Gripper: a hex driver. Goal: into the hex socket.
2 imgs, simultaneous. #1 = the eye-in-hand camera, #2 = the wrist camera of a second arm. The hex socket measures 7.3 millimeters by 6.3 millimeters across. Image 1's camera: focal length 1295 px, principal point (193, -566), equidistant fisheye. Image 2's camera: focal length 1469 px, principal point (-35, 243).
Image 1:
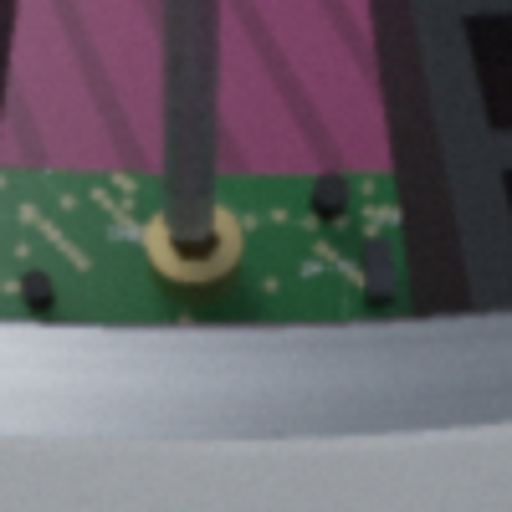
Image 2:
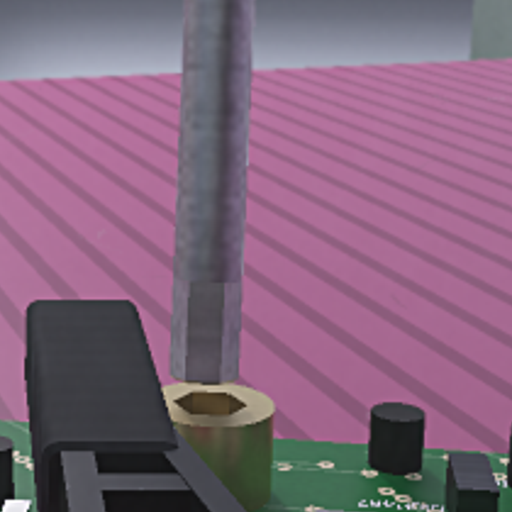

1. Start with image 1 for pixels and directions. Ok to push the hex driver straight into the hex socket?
No. Tilt the hex driver's tail end 11° closer to the camera, pivoting on its bottom. Move the hex driver 0.0007 m right and 0.0013 m closer to the camera. Then guide it straight in.
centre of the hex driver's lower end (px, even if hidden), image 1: (188, 226)
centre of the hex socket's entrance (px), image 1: (194, 240)
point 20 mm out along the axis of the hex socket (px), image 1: (194, 172)
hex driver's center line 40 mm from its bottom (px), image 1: (190, 17)
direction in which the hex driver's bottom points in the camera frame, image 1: [-0.01, 0.95, 0.32]
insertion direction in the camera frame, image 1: [0.00, 0.87, 0.49]
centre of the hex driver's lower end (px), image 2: (203, 380)
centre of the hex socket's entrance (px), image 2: (210, 403)
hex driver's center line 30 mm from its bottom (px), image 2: (216, 73)
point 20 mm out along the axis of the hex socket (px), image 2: (216, 203)
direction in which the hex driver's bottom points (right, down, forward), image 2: [-0.03, 1.00, 0.07]
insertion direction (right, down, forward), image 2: [0.01, 0.97, 0.25]
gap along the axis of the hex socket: 0.0018 m
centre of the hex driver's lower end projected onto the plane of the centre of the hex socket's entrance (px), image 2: (202, 398)
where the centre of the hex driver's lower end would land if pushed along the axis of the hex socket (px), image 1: (188, 231)
